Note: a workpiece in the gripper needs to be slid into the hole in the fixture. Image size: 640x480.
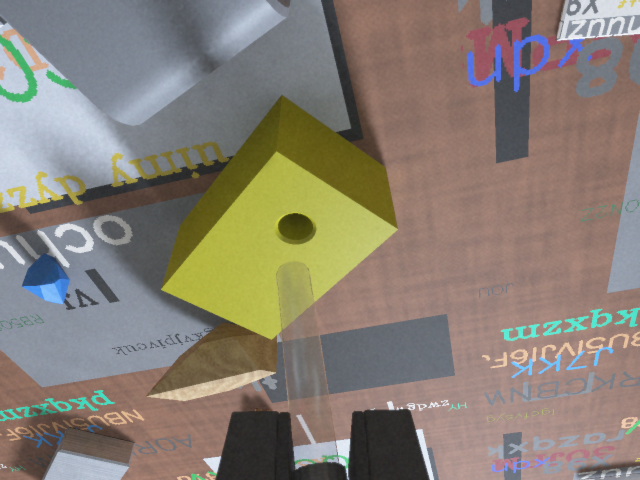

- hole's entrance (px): (295, 228)
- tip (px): (292, 271)
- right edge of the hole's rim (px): (313, 229)
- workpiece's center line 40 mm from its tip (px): (312, 432)
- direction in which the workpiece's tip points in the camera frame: [-0.13, -0.73, 0.67]

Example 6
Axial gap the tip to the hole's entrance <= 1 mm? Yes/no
no
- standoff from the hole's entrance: 15.0 mm
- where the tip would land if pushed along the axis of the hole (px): (294, 231)

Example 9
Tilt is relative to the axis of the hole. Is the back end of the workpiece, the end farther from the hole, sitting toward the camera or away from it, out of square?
Away from it

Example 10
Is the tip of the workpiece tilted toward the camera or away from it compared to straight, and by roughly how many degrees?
Toward the camera, 6°

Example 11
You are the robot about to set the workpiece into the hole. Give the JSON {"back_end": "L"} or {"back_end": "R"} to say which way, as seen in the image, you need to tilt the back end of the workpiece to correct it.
{"back_end": "L"}

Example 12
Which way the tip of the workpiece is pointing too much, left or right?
It points too much to the left.
